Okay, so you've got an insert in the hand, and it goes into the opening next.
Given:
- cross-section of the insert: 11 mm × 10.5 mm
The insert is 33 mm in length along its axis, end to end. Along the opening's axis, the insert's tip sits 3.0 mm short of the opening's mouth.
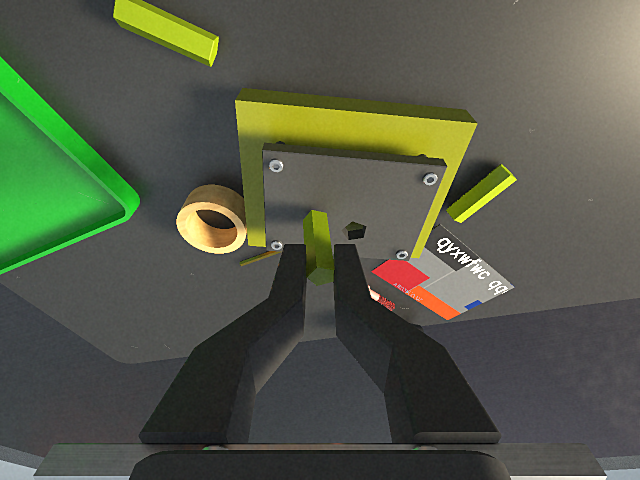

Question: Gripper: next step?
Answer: Swing the insert's tail end 5° left, pivoting on its tip. Roll it 5° clockwise, as seen from its tail end. Move the insert 17.2 mm right and 10.5 mm farther from the camera. Then push it straight in.
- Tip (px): (315, 219)
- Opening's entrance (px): (354, 231)
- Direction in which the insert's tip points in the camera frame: [-0.07, -0.68, 0.73]
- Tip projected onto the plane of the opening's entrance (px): (316, 214)
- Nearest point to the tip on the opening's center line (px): (354, 235)
